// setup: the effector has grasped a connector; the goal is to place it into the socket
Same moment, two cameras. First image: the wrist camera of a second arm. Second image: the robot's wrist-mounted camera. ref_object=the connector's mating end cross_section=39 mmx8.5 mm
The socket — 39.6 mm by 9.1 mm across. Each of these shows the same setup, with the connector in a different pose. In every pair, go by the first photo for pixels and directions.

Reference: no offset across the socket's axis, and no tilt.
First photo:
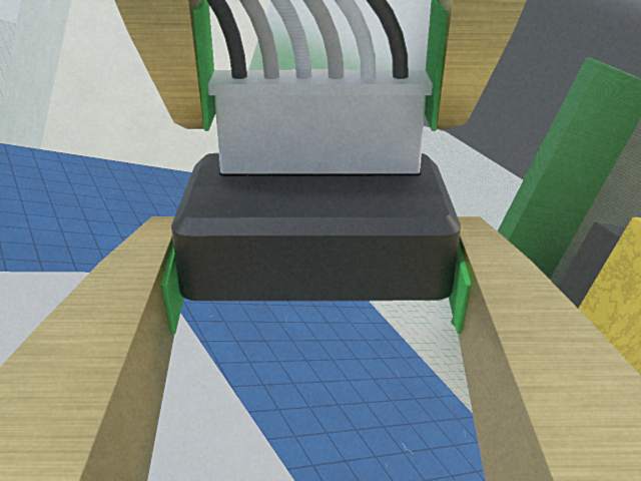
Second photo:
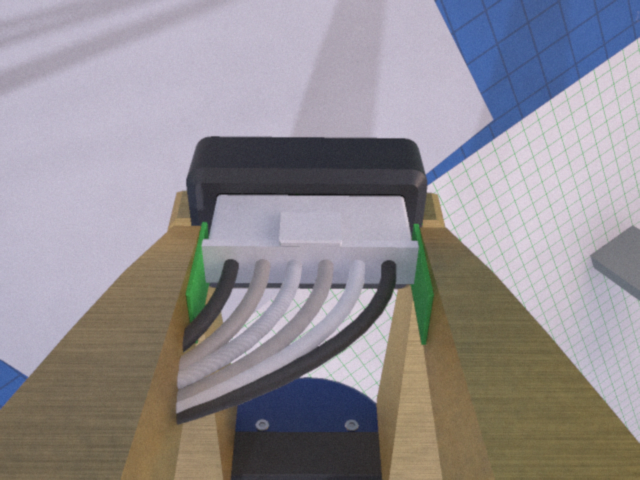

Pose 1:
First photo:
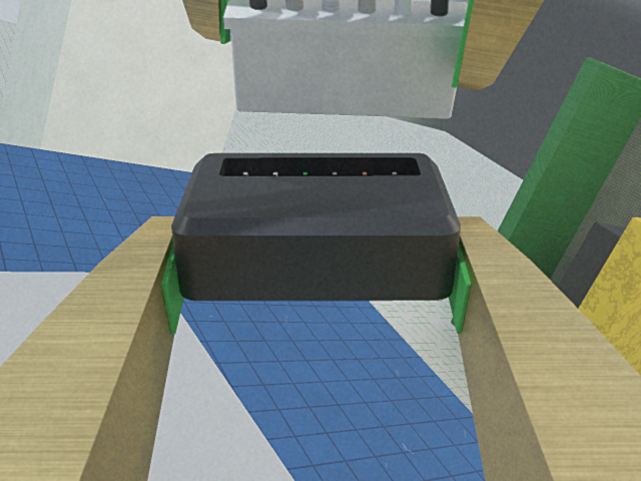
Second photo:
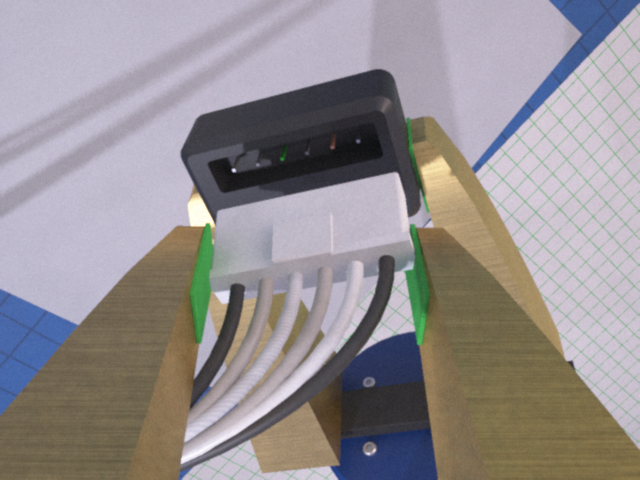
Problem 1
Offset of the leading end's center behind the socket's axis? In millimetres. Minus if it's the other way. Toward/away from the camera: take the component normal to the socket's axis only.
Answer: -3.3
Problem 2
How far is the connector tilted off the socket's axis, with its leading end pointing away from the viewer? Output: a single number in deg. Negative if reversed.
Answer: +14
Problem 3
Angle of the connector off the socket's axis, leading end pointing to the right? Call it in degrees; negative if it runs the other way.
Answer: -2
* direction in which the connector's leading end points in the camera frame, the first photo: [-0.03, 0.72, 0.69]
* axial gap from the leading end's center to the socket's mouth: 14.3 mm

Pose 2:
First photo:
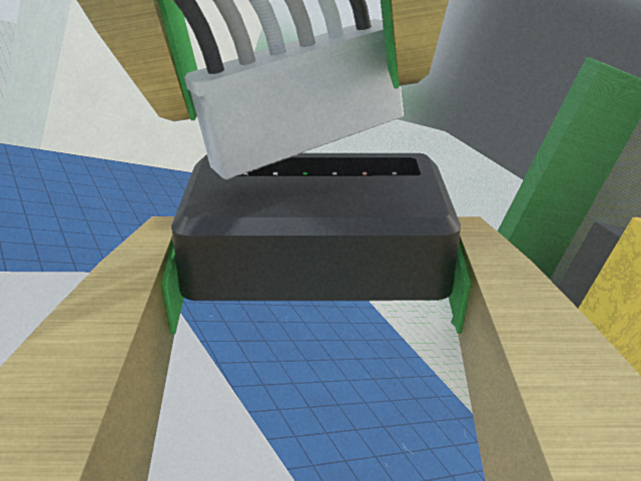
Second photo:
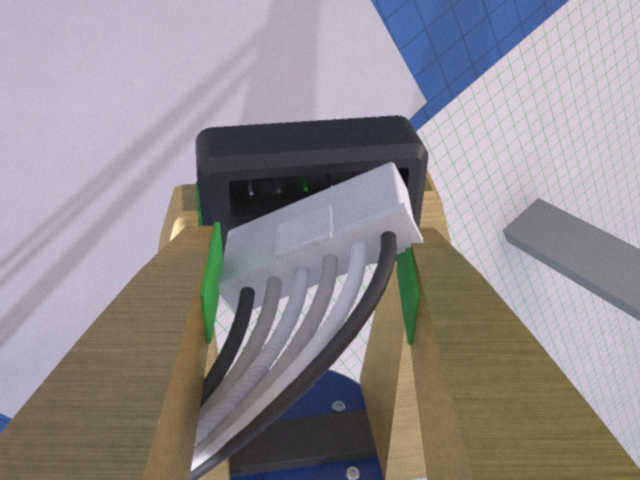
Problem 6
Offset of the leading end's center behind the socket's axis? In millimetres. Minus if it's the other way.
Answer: -1.2
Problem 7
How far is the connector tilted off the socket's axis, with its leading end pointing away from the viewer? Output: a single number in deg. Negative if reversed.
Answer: 0
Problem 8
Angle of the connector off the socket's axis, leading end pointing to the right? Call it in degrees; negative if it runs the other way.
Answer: +9
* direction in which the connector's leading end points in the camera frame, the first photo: [0.16, 0.85, 0.50]
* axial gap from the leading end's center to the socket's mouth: 5.9 mm

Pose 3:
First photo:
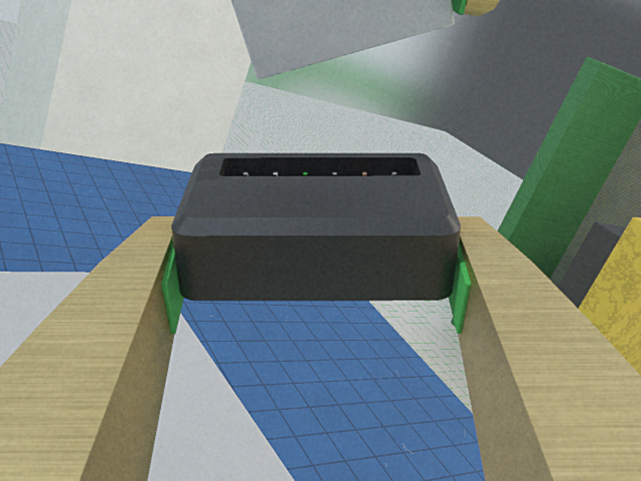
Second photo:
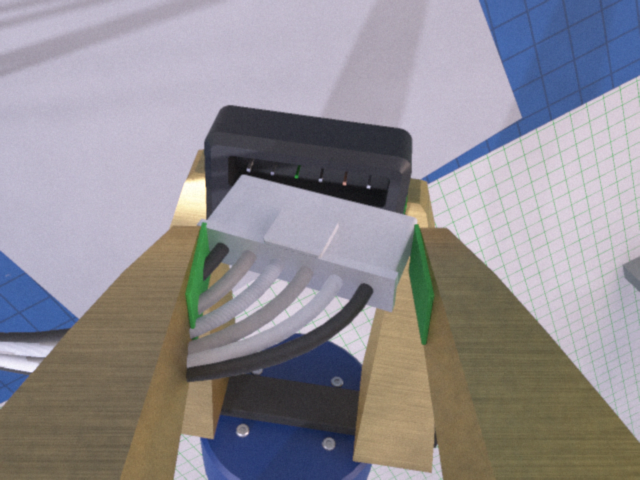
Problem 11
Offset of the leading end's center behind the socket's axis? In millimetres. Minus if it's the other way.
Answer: +8.9
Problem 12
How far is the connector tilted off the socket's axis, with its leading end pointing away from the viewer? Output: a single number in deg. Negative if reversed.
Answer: +7
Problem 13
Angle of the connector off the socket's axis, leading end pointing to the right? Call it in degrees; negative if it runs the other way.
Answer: +14
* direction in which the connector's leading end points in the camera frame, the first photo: [0.25, 0.78, 0.58]
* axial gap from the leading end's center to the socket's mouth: 21.8 mm
